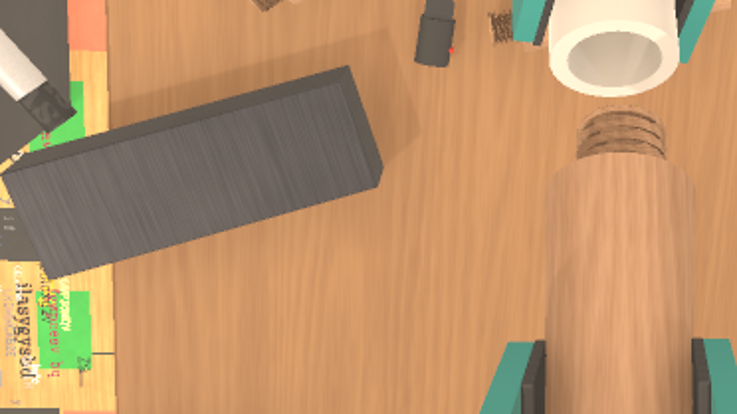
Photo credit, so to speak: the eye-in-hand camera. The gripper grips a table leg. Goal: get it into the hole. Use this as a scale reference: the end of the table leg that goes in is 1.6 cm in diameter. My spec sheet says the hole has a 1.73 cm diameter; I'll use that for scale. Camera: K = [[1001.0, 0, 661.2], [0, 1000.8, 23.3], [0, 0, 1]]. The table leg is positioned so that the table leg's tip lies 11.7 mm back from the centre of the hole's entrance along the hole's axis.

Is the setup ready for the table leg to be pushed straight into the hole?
No. Swing the table leg's tail end 3° to the right and 4° further from the camera, pivoting on its tip. Move the table leg 4.8 mm nearer to the camera. Then slide it straight in.
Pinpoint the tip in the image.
[621, 129]
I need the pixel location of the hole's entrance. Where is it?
[614, 60]
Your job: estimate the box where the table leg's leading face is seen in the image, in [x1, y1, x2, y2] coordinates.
[580, 104, 662, 152]
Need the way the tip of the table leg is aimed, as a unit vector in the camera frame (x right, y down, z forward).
[-0.02, -0.74, 0.67]
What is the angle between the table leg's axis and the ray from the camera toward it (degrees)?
54
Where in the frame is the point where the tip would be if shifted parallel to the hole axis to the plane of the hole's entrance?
[618, 75]
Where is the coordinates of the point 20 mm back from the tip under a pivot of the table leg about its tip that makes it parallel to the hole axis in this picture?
[627, 232]
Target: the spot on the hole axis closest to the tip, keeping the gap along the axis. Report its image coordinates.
[618, 114]
